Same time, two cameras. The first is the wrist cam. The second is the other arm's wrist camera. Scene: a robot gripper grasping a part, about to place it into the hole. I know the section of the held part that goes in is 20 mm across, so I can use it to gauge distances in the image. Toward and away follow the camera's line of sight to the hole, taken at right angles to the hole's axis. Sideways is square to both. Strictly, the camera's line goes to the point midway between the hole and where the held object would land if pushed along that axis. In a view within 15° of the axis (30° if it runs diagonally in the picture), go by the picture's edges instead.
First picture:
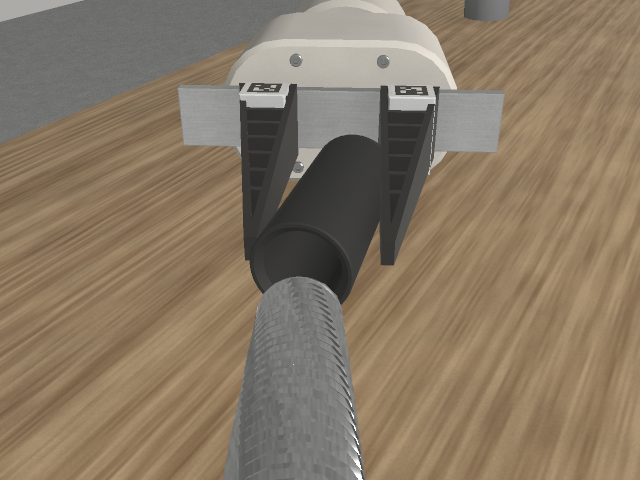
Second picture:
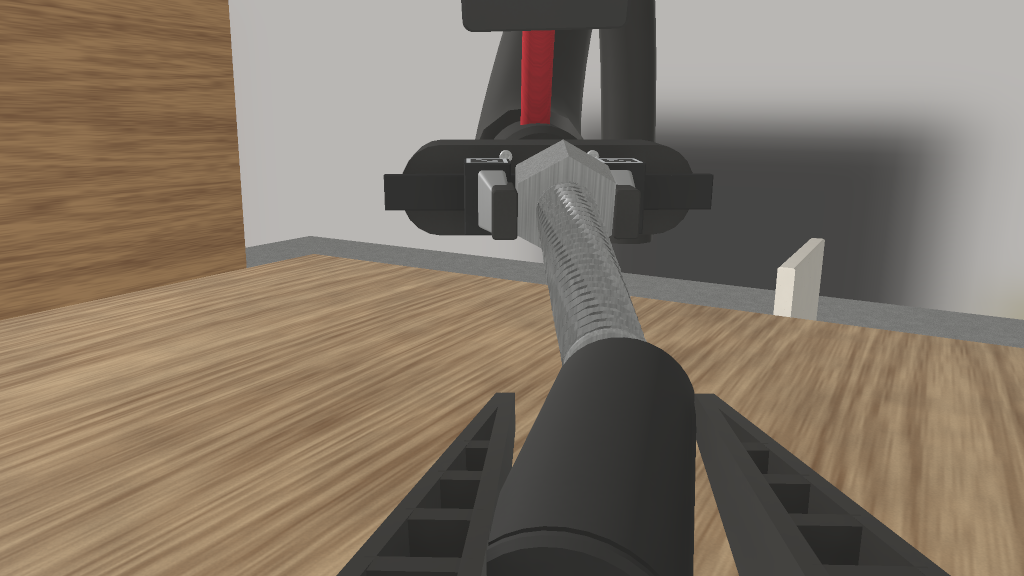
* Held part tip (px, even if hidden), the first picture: (299,315)
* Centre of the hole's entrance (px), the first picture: (300,271)
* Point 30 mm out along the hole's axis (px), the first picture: (261,341)
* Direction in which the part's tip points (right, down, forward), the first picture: [-0.02, -0.26, 0.96]
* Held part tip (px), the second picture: (608,368)
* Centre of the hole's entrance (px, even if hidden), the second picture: (623,404)
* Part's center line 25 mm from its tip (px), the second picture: (592,310)
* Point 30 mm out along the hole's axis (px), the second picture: (636,351)
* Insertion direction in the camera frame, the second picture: [-0.24, 0.26, -0.93]
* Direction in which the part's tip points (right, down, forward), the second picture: [0.03, 0.47, -0.88]
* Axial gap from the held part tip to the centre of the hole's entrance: 18 mm
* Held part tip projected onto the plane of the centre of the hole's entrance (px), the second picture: (596,403)
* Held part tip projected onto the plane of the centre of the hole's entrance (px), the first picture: (319,274)
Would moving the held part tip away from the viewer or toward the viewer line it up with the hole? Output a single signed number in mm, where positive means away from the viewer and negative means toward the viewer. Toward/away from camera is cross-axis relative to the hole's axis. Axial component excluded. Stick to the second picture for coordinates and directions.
-1
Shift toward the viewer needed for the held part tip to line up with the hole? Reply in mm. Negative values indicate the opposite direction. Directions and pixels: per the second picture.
1
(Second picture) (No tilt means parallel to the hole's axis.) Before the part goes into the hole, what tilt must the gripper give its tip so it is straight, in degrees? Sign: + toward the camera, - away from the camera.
+9.6°
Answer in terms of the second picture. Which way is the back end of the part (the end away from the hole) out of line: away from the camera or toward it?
Toward it
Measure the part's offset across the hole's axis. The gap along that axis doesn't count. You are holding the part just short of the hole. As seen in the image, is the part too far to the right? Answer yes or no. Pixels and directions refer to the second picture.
No
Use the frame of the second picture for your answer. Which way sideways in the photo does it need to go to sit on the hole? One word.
right
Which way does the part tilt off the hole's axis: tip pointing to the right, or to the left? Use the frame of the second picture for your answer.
Right
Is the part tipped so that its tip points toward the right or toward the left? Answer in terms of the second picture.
Its tip points toward the right.
